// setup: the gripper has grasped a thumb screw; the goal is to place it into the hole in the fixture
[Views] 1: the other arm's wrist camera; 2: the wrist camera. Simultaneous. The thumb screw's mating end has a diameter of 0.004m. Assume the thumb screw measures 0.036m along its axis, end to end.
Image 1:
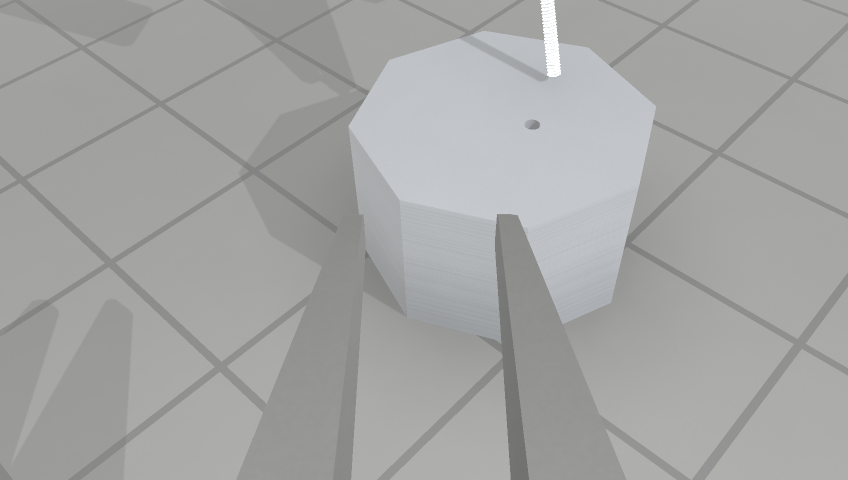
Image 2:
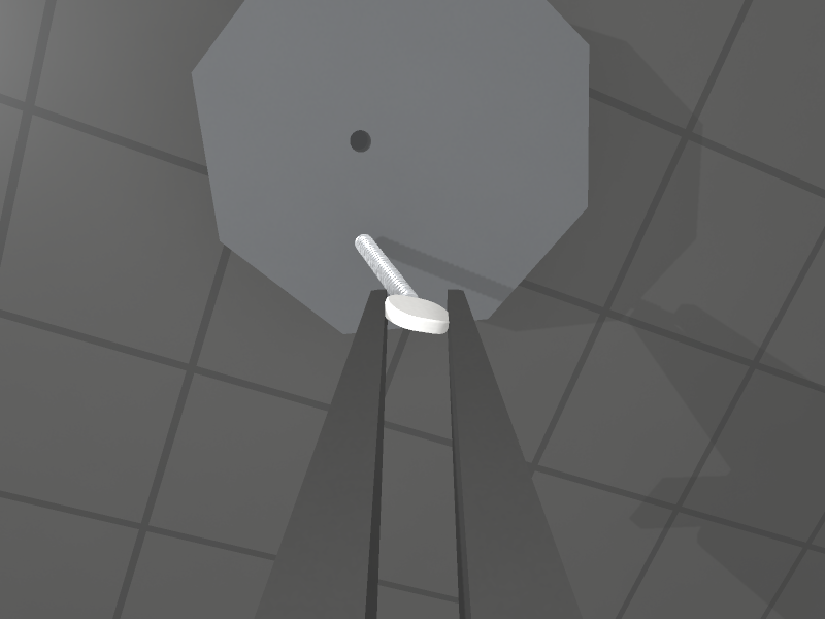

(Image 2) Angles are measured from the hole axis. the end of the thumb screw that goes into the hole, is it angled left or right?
left
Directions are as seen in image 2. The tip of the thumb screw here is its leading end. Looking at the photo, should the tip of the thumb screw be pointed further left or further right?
It should be pointed further right.
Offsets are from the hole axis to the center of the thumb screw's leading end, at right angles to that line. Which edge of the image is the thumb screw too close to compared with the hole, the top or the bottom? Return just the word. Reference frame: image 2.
bottom
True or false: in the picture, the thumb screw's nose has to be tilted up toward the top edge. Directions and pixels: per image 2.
False
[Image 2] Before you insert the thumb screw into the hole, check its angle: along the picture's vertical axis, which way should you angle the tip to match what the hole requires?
Down
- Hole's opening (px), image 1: (532, 124)
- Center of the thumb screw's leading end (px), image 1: (554, 74)
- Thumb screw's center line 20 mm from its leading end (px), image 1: (547, 5)
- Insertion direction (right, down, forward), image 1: [0.02, 0.68, 0.73]
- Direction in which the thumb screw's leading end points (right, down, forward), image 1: [0.17, 0.86, 0.48]
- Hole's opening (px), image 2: (360, 141)
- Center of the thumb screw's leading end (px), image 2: (363, 242)
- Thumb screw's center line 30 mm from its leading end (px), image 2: (413, 308)
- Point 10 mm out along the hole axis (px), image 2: (362, 142)
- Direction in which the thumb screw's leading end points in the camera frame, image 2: [-0.36, -0.47, 0.81]
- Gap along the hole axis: 3.0 mm
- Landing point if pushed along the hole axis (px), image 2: (362, 239)
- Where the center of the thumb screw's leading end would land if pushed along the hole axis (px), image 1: (553, 83)
